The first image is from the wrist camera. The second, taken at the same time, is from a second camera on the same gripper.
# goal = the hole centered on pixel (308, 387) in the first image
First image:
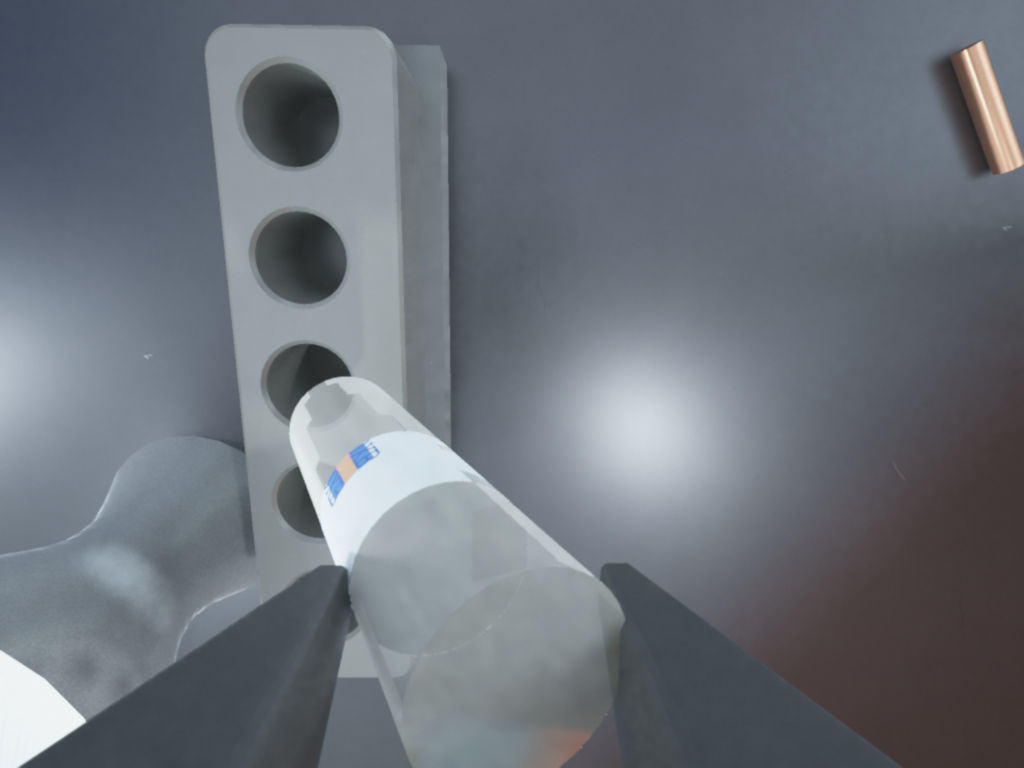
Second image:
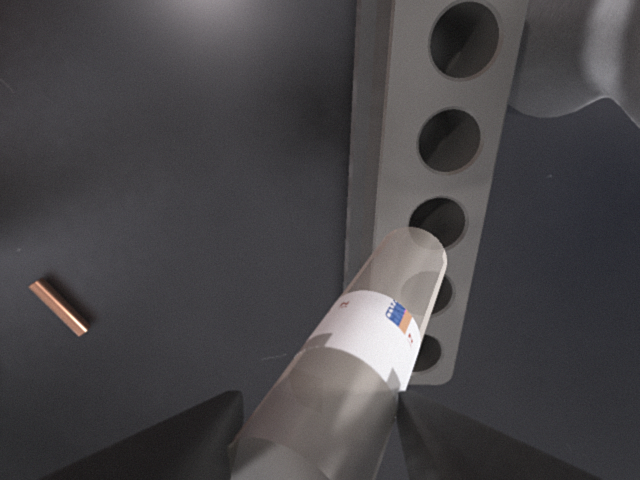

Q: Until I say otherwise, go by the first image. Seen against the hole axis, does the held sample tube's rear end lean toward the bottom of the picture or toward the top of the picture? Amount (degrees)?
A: 1° up
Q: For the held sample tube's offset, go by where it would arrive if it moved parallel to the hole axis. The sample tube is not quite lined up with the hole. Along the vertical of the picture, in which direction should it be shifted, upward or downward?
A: Upward
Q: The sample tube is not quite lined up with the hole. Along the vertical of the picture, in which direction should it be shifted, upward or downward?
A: Upward
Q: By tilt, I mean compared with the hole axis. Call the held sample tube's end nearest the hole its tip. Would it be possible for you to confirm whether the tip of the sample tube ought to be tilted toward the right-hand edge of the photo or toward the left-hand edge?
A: It ought to be tilted toward the right-hand edge.
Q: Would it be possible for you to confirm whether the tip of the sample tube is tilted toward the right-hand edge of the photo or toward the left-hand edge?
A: It is tilted toward the left-hand edge.
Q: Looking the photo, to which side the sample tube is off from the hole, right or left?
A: Right
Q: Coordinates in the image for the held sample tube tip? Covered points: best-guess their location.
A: (344, 427)
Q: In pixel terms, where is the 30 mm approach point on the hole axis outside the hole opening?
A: (272, 417)
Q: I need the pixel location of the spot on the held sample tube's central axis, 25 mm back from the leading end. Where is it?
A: (367, 459)
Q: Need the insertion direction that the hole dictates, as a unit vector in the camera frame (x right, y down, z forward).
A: [-0.01, -0.25, 0.97]
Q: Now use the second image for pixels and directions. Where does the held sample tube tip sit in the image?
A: (411, 257)
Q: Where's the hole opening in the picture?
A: (437, 225)
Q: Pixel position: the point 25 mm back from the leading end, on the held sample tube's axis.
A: (395, 289)
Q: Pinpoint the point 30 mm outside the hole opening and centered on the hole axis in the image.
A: (458, 253)
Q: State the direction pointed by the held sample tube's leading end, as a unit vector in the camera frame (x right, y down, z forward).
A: [0.42, -0.39, 0.82]
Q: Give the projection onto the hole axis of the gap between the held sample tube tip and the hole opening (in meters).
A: 0.036
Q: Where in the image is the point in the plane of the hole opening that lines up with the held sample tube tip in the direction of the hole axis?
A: (395, 223)
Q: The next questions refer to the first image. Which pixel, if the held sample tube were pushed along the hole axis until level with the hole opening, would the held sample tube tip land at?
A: (374, 389)
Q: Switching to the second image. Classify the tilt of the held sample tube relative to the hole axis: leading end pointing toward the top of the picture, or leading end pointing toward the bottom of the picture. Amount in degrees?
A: 1° up
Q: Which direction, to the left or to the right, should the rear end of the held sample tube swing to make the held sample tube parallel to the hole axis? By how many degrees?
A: 25° right
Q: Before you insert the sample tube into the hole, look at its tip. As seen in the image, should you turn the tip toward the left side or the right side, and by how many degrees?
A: The left side, 25 degrees
